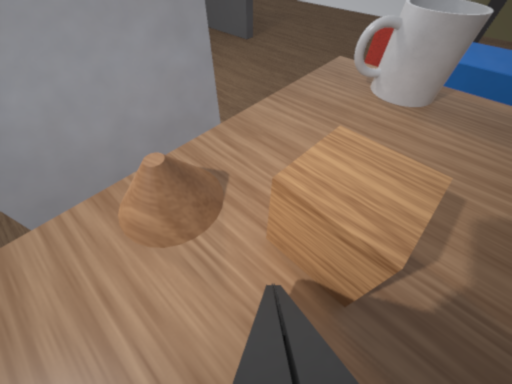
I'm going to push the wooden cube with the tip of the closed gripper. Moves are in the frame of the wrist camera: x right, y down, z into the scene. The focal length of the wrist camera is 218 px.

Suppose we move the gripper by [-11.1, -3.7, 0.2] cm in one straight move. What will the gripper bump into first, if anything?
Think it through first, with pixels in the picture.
Path of the gripper's tip: [272, 300] to [57, 225]
Height above the table: 1.5 cm to 3.6 cm
Nothing is in the way.
Answer: Nothing
